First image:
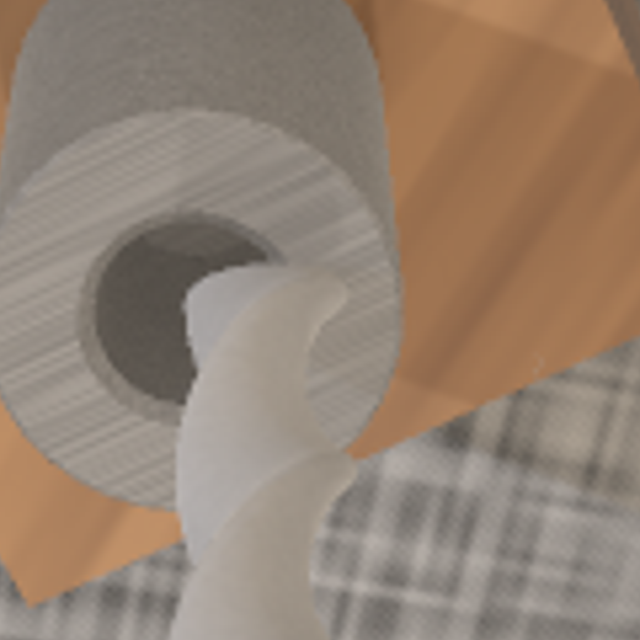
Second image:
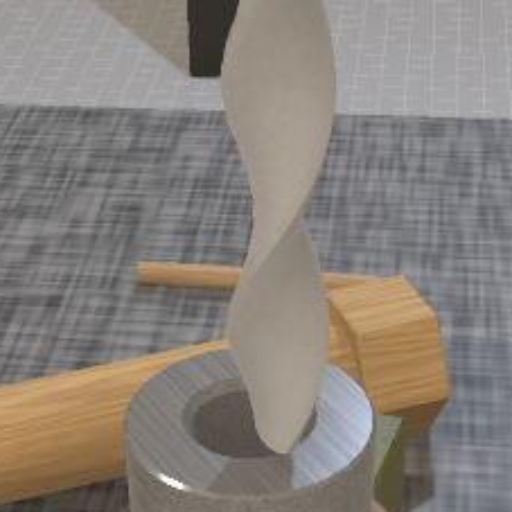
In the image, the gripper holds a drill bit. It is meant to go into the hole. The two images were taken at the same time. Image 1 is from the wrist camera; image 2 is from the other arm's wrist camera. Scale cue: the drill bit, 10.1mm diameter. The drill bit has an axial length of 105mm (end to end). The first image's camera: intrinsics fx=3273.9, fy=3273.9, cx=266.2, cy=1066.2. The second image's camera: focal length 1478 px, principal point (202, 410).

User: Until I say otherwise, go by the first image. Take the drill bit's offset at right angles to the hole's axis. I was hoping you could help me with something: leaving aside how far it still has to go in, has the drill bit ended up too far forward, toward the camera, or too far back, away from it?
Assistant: forward

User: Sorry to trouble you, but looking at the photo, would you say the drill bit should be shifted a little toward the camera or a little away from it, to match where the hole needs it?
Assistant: away

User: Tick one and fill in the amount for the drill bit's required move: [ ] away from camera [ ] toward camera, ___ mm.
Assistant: Away from camera, 2.5 mm

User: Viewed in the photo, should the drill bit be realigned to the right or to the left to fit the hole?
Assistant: Left

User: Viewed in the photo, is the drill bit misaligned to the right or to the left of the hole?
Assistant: Right
